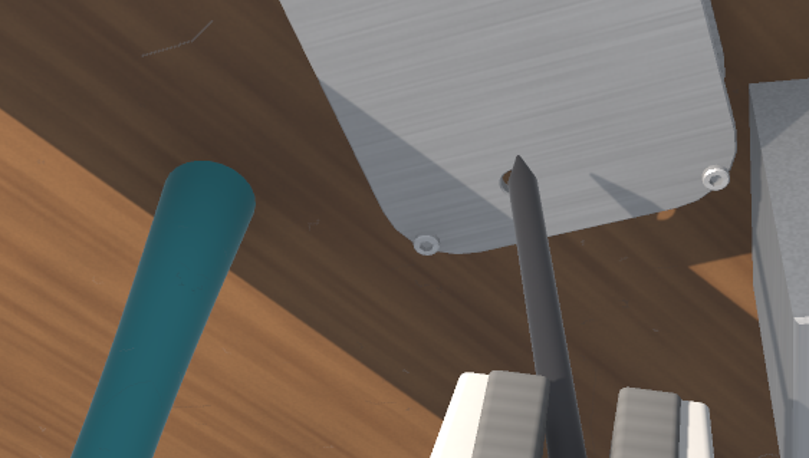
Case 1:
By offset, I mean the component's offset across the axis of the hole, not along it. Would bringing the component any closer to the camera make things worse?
Yes

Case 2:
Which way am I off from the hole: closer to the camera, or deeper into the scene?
Closer to the camera.

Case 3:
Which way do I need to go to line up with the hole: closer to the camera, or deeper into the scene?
Deeper into the scene.

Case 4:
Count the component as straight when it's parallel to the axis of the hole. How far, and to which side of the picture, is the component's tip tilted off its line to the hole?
8° to the left

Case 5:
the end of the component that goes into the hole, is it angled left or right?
left
